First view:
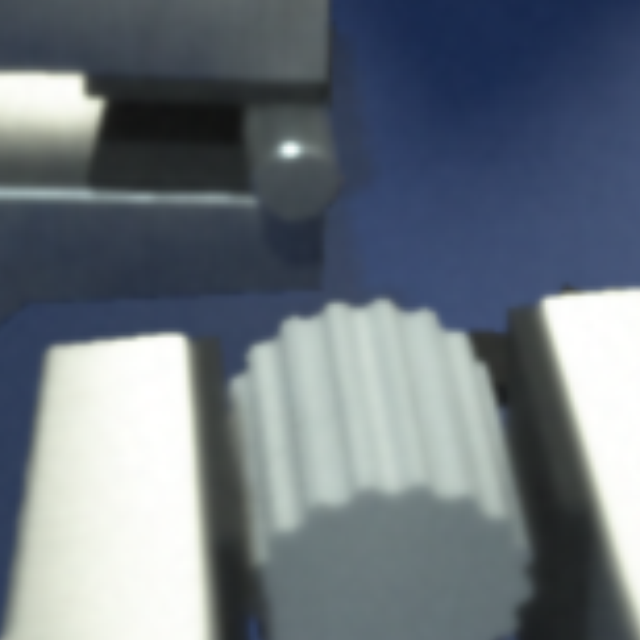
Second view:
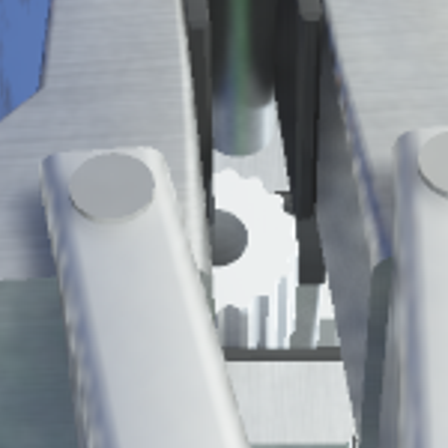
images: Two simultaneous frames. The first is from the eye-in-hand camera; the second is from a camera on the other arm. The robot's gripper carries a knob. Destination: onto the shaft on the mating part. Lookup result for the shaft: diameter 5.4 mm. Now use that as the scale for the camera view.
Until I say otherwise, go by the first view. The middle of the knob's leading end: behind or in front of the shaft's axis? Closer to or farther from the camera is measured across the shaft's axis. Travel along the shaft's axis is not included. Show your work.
The first view: leading end at (357,404), shaft at (297,186)
The second view: leading end at (214,237), shaft at (238,129)
Let g be the gap along the axis, d the offset away from the first view's camera, and s the offset to the right in the first view
s ≈ 1.3 mm
In the first view it looks 12.0 mm out along the axis: 0.58 g + 0.82 d - 0.01 s = 12.0
In the second view it looks -2.0 mm across the axis (right is positive): -1.0 d + 0.05 s = -2.0
Solving: g = 17.8 mm, d = 2.1 mm
So: behind
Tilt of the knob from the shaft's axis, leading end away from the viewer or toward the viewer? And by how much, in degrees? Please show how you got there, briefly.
If it were straight, the knob would be seen about 41° from end-on
It's seen about 41° from end-on
Its back end leans 41 - 41 = 0°
So: 0°
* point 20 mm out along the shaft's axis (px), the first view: (332,404)
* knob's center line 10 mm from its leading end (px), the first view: (379,533)
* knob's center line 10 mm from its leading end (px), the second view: (215,296)
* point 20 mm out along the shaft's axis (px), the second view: (238,265)
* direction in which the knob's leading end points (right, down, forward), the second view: [-0.08, -0.66, -0.74]
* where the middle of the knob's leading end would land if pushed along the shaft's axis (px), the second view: (211,114)
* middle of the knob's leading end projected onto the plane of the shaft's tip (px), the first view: (323,211)
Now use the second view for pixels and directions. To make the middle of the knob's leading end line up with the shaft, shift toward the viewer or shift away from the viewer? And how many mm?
1.5 mm toward
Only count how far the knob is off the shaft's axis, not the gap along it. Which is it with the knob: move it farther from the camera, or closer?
Move it closer to the camera, 1.5 mm.
